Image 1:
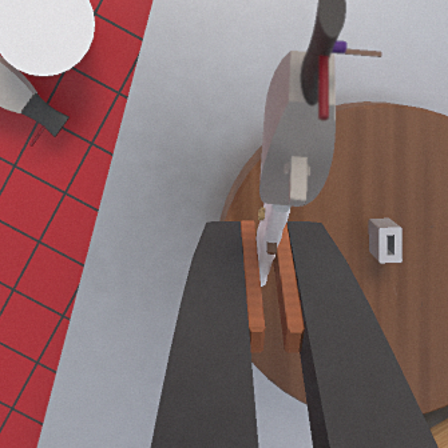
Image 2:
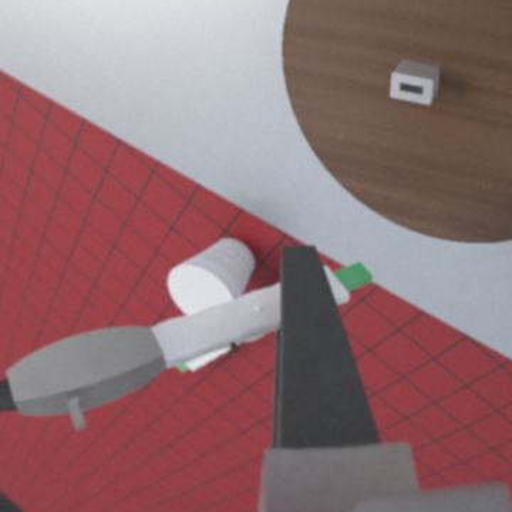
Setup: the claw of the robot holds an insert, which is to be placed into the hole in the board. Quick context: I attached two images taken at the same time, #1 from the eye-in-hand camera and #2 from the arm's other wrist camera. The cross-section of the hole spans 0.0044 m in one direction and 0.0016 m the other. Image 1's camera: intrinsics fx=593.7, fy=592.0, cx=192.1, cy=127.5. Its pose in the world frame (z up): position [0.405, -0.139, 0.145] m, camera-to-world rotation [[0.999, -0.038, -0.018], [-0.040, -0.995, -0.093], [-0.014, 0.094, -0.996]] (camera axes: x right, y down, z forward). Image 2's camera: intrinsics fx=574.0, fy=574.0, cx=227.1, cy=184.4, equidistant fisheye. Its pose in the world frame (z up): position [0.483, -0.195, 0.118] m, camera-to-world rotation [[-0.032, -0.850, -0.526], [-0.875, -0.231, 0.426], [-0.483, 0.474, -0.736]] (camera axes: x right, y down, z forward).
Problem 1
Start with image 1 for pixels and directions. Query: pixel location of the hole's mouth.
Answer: (390, 245)
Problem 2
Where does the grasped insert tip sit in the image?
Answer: (257, 273)
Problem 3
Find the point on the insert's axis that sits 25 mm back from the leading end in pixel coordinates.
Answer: (270, 227)
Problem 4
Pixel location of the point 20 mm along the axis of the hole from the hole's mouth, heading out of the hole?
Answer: (426, 277)
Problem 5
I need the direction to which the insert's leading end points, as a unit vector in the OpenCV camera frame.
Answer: [0.02, 0.49, 0.87]
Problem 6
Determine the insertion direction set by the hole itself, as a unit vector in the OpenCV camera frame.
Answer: [0.01, -0.09, 1.00]
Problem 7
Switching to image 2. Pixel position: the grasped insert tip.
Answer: (366, 271)
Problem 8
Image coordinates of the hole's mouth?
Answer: (411, 88)
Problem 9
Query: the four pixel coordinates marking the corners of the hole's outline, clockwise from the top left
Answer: (399, 82), (423, 86), (422, 95), (399, 90)
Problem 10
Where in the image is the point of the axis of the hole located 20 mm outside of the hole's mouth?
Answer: (383, 132)
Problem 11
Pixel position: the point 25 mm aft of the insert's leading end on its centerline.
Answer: (245, 317)
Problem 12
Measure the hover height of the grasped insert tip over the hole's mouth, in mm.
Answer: 16.7
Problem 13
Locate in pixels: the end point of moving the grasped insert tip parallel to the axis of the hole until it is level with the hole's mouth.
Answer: (390, 223)
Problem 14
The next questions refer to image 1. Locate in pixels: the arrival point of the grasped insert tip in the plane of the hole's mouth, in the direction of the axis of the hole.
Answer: (249, 247)
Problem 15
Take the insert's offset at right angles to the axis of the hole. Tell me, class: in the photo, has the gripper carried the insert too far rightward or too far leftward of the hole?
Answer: It has carried it too far leftward.
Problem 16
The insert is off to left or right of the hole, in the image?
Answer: Left
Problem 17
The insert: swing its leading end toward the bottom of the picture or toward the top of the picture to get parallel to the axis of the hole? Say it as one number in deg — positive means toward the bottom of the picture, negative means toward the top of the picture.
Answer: -35
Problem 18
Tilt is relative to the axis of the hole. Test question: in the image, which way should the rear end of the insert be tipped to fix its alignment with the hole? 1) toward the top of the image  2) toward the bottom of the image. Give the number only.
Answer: 2
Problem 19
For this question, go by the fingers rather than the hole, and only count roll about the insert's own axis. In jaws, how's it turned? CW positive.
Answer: +6°
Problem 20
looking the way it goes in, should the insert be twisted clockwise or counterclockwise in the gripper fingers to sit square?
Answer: counterclockwise
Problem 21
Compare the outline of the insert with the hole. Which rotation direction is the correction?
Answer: Counterclockwise
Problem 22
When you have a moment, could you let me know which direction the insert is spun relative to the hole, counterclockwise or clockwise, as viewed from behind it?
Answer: Clockwise
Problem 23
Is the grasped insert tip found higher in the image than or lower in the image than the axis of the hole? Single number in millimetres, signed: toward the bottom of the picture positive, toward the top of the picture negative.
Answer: 0.6
